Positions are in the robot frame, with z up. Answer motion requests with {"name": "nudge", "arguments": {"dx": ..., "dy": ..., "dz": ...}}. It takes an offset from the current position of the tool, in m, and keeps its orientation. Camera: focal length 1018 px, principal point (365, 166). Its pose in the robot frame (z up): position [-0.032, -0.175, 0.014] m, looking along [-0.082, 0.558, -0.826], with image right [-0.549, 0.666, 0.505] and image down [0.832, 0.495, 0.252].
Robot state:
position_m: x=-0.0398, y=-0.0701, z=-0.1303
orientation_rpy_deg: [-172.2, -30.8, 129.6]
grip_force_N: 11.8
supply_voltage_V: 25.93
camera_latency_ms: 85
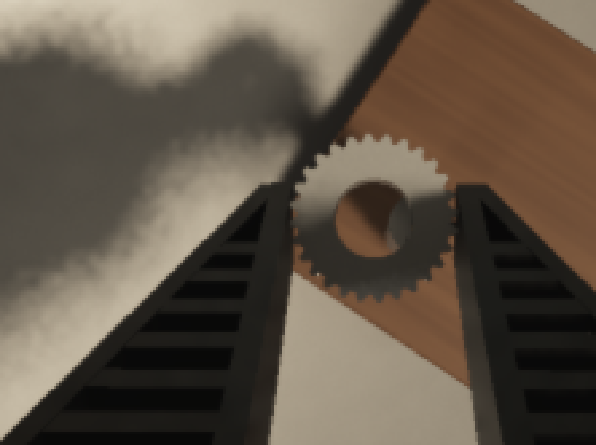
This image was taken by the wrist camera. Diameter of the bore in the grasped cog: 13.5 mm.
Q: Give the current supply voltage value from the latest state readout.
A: 25.93 V
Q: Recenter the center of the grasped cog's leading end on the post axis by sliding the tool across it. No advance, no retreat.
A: {"name": "nudge", "arguments": {"dx": -0.0045, "dy": 0.0059, "dz": 0.0046}}
